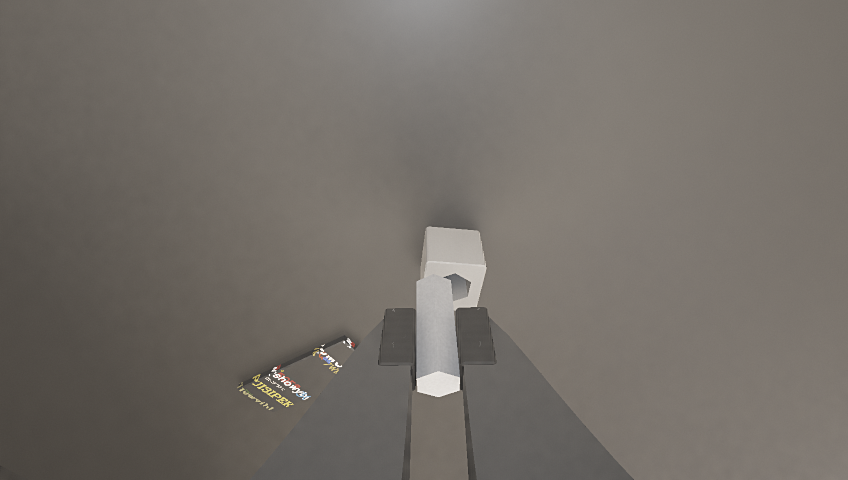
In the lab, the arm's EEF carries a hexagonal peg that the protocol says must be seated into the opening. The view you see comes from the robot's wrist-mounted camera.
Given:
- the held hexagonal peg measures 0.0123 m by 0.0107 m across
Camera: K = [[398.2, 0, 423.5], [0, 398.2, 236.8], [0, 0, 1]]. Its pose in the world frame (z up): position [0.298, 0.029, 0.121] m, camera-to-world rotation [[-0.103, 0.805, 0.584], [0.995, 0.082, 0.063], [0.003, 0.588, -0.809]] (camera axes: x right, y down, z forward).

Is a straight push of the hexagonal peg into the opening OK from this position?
Not yet. Swing the hexagonal peg's tail end 4° toward the camera, pivoting on its tip. Roll it 8° clockwise, as seen from its tail end. Move the hexagonal peg 6.0 mm right and 9.0 mm away from the camera. Then guide it straight in.
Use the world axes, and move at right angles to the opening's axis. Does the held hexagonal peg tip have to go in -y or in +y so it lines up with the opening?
+y
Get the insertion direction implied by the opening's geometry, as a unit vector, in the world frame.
[0.00, 0.00, -1.00]
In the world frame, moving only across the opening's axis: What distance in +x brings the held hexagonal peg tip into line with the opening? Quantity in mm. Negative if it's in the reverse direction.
7.8
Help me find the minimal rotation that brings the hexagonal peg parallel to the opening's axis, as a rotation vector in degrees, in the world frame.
[1, -4, 0]
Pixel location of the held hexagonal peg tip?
(433, 287)
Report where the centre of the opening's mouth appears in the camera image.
(452, 288)
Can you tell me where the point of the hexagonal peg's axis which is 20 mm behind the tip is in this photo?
(436, 341)
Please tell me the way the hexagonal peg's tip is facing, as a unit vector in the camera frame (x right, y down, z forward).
[-0.02, -0.64, 0.76]
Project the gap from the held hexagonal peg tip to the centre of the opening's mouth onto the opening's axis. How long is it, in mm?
8.7 mm
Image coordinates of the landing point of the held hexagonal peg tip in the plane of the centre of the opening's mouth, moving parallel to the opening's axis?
(433, 269)
